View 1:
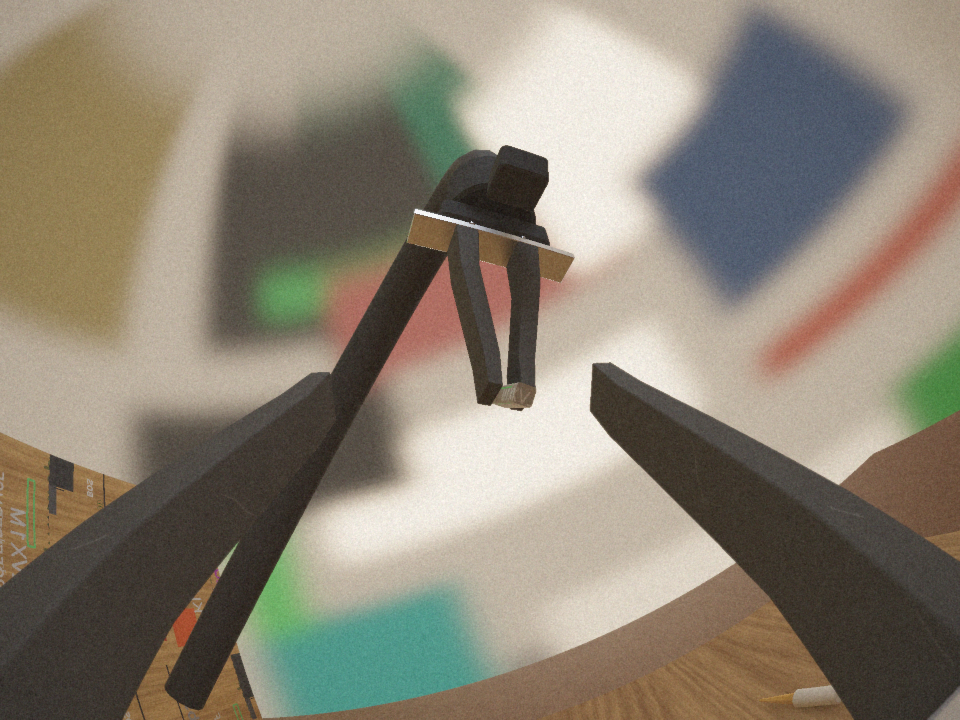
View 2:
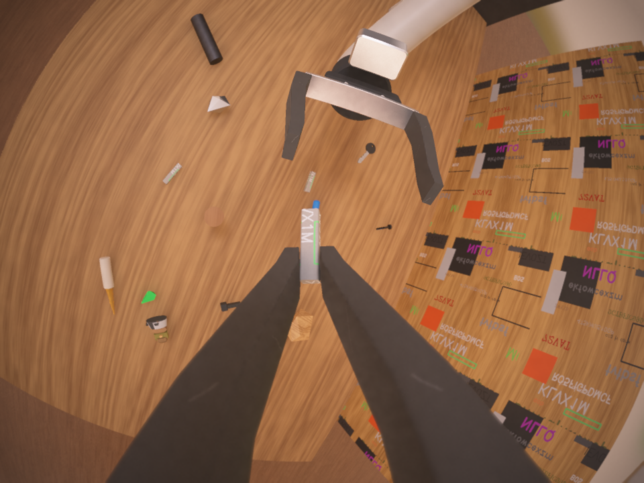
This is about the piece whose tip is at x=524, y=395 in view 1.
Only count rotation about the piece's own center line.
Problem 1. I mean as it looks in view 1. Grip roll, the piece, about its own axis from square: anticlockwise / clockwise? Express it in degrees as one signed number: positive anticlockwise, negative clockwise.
-9

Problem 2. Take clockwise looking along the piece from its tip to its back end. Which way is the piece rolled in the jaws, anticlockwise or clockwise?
clockwise

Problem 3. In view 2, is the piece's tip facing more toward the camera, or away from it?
away
